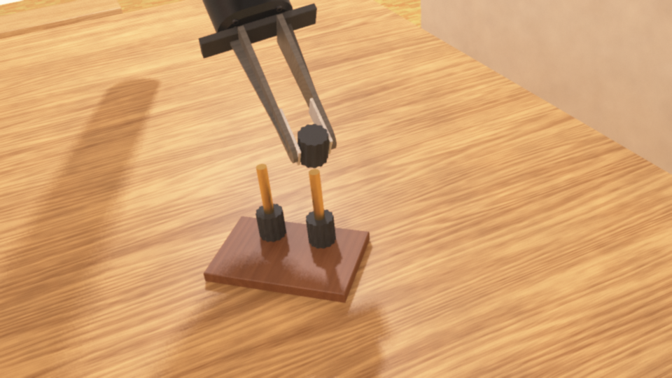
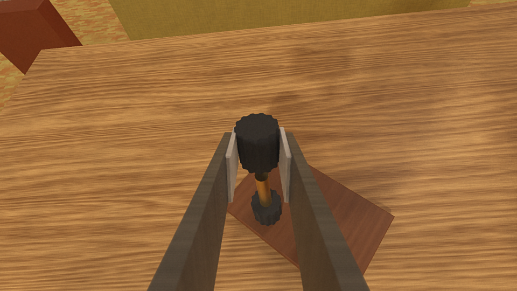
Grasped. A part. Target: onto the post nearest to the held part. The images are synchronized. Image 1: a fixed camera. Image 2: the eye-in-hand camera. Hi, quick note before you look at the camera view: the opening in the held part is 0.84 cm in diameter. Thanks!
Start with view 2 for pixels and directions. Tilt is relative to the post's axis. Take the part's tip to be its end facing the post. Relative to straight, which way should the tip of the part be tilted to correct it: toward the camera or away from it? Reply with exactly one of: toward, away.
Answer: away
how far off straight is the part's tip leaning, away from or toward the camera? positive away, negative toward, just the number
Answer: -15°
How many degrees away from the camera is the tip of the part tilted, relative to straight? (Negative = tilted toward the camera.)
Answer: -15°
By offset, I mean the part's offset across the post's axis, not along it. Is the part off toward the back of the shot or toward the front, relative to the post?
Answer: Toward the back
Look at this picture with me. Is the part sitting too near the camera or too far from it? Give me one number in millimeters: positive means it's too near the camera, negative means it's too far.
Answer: -2.3 mm
